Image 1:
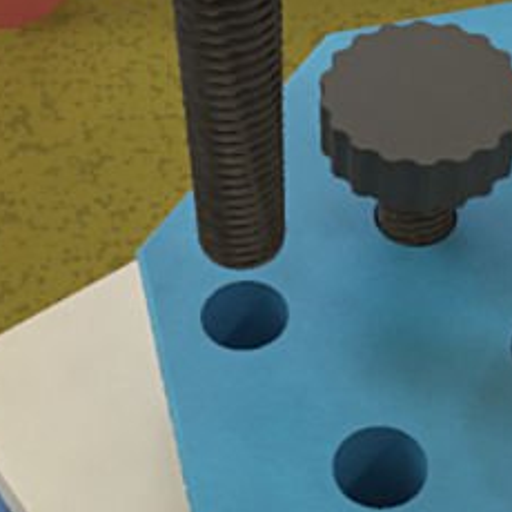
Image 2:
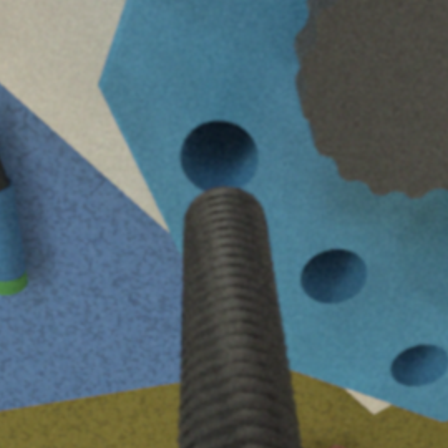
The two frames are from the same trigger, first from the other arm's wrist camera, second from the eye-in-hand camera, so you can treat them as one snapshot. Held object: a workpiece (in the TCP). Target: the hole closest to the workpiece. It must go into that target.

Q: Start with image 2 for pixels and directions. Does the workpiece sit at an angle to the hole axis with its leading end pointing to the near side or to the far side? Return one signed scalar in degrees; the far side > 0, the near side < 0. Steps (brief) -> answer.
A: If it were straight, the workpiece would be seen about 30° from end-on
It's seen about 33° from end-on
Its rear end leans 33 - 30 = 3° to the far side, so its leading end points to the near side
=> -3
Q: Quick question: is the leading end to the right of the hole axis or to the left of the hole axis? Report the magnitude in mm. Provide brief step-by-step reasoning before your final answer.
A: Leading end at (225, 221), hole at (219, 158)
Gap along the axis ≈ 30.8 mm
Pushed straight in, it lands at (225, 163)
Its miss has a component of 5.8 px right
Scale that way ≈ 3.67 px/mm
Offset = 5.8 / 3.67 = 1.6 mm
=> right, 1.6 mm
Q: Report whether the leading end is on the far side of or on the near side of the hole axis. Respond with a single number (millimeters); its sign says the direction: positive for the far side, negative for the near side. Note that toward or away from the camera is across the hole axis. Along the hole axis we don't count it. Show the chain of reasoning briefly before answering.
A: Image 2: leading end at (225, 221), hole at (219, 158)
Image 1: leading end at (241, 237), hole at (244, 315)
Let g be the gap along the axis, d the offset away from image 2's camera, and s the offset to the right in image 2
s ≈ 1.6 mm
In image 2 it looks 14.2 mm out along the axis: 0.42 g + 0.91 d - 0.01 s = 14.2
In image 1 it looks 17.3 mm out along the axis: 0.61 g - 0.77 d - 0.19 s = 17.3
Solving: g = 30.7 mm, d = 1.5 mm
=> 1.5
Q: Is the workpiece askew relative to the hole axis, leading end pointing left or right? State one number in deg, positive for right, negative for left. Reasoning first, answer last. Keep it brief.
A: Leading end at (225, 221)
50 mm back along its center line: (235, 377)
If it were straight, that would be at (225, 369)
The difference has a component of 10.2 px right
At about 5.73 px/mm, that's 10.2 / 5.73 = 1.8 mm
Its rear end leans asin(1.8 / 50) = 2° that way, so its leading end points left
=> -2
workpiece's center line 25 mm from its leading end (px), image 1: (237, 162)
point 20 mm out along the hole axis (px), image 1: (239, 262)
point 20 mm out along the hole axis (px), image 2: (218, 194)
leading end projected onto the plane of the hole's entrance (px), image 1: (250, 320)
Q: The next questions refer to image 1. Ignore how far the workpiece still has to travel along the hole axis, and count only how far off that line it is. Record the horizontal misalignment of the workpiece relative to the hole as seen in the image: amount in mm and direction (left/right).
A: 1.2 mm right
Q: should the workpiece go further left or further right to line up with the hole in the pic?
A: further left
